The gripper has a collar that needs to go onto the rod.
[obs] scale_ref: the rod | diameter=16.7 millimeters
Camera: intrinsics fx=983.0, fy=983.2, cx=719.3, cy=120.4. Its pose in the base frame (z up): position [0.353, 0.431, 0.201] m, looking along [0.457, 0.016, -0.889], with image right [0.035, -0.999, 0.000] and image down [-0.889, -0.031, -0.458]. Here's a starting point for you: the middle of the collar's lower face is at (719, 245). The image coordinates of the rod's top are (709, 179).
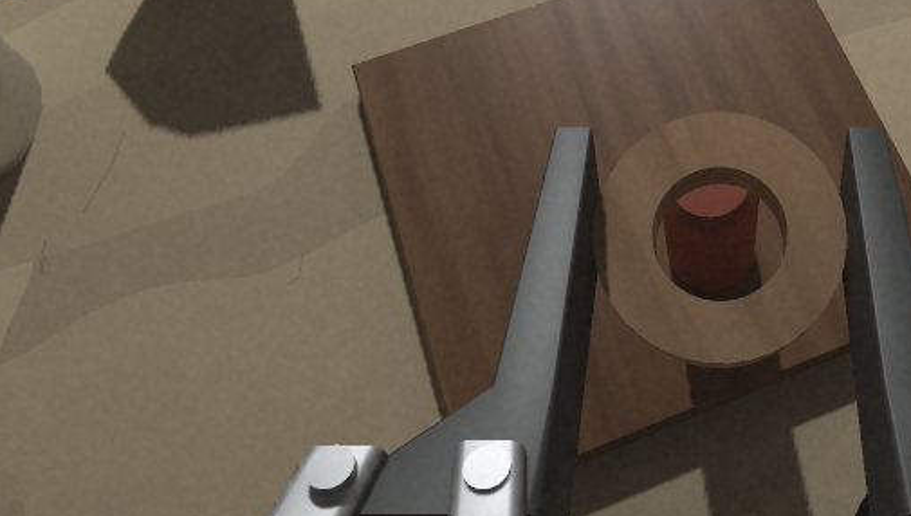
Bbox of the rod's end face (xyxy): [669, 143, 749, 217]
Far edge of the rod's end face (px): (708, 143)
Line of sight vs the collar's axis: 10°
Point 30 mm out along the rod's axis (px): (707, 89)
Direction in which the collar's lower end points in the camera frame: [-0.01, 0.30, 0.95]
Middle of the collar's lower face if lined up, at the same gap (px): (708, 154)
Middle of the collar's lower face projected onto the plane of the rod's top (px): (719, 266)

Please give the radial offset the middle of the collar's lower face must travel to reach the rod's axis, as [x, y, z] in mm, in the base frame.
[14.7, 2.2, 0.0]

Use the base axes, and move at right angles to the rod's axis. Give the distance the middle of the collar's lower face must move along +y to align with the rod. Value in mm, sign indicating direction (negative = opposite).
2.2

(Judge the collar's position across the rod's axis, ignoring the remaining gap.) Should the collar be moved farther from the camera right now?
Yes

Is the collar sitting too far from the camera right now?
No

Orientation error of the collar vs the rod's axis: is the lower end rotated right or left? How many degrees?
0°

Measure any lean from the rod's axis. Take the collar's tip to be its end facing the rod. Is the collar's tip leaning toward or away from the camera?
It's leaning away from the camera.

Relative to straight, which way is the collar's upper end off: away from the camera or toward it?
Its upper end is off toward the camera.

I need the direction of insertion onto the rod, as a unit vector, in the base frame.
[0.00, 0.00, -1.00]

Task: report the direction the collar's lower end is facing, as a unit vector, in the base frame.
[0.17, 0.01, -0.99]
